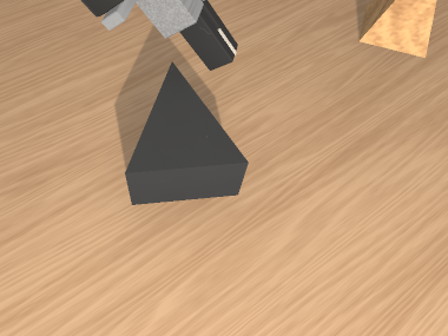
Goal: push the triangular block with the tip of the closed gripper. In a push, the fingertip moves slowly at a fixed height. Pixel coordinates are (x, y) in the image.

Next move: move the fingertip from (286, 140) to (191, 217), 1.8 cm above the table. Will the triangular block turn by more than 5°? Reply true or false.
true
